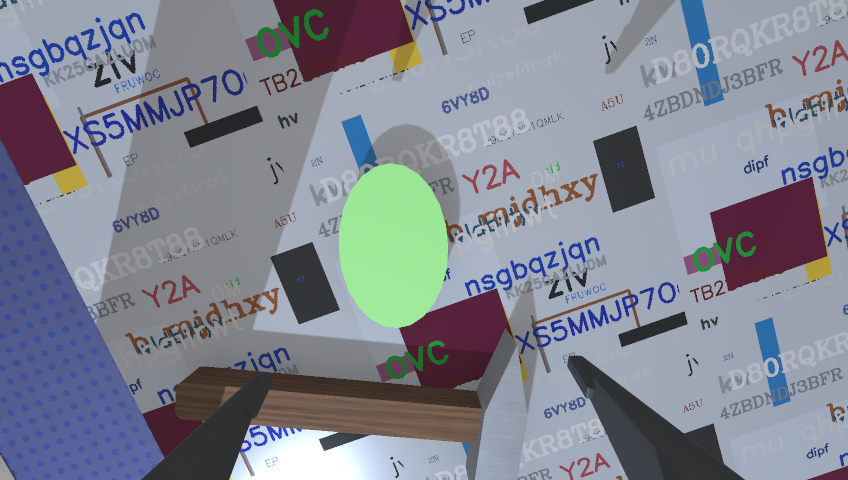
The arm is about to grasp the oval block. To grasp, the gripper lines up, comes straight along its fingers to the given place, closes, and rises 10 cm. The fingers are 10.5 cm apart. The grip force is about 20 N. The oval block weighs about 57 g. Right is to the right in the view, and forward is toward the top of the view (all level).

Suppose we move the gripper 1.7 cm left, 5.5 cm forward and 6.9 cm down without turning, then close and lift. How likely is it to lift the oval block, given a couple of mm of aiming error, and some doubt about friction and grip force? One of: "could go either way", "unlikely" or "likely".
could go either way

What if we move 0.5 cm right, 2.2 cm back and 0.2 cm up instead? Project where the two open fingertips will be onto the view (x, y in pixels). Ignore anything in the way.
(288, 437) and (580, 420)

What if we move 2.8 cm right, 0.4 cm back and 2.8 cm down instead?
(362, 350) and (600, 336)

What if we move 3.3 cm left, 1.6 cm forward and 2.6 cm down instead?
(213, 309) and (465, 296)

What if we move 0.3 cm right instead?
(279, 377) and (574, 360)

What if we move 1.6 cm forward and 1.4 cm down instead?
(284, 319) and (553, 304)

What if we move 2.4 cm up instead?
(238, 420) and (602, 399)

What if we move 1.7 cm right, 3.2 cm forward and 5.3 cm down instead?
(345, 258) and (557, 248)

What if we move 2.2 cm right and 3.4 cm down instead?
(350, 337) and (581, 324)
